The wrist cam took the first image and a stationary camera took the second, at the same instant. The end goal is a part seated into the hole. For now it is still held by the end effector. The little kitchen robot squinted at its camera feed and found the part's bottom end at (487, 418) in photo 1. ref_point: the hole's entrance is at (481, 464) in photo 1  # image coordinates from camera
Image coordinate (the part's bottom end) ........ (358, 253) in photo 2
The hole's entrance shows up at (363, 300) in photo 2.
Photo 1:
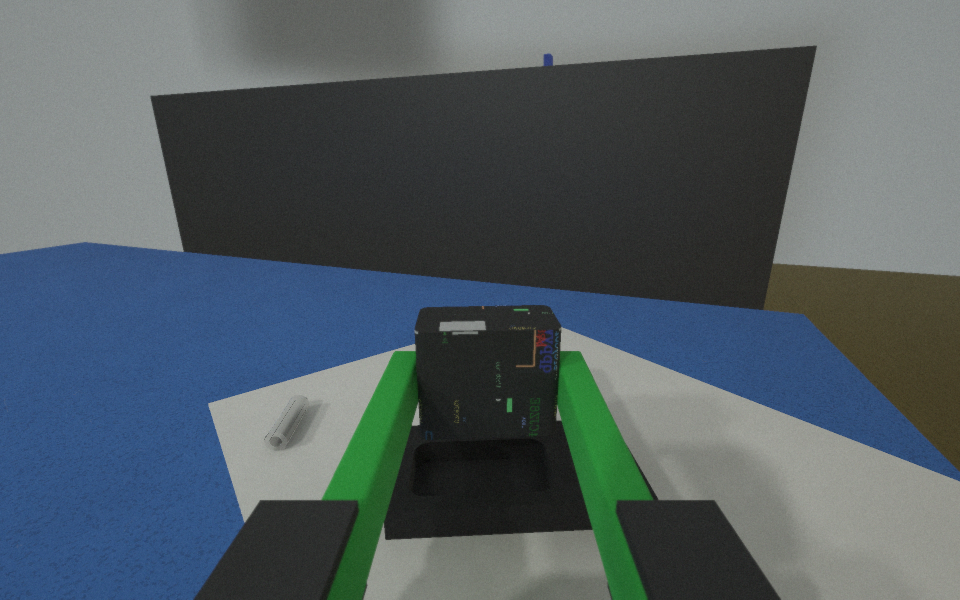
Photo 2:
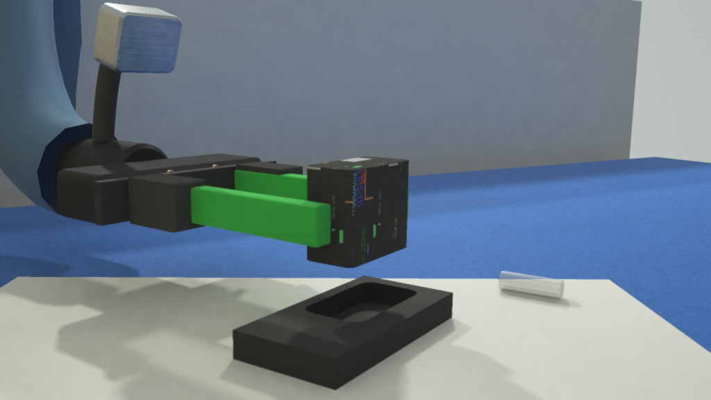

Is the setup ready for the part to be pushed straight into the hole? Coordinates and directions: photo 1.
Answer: No. Shift the part 2.5 mm to the left. Then guide it straight in.

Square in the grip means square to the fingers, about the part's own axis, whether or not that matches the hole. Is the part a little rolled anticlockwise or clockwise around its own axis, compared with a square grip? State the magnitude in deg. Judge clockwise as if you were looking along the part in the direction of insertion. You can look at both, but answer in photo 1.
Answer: 3 deg anticlockwise

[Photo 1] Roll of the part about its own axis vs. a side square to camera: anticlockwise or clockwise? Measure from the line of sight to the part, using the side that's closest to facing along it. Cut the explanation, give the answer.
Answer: anticlockwise
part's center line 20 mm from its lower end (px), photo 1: (487, 375)
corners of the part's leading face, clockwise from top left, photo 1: (425, 402), (544, 398), (557, 435), (419, 440)
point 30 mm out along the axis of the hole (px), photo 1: (480, 404)
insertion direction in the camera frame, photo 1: [0.00, 0.96, 0.30]
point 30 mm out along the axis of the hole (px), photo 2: (364, 242)
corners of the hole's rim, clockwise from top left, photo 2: (299, 309), (366, 280), (421, 291), (359, 324)
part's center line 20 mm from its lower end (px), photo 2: (359, 213)
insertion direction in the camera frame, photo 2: [-0.01, 0.99, 0.17]
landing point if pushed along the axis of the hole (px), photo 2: (357, 300)
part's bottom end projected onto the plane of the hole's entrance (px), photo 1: (487, 467)
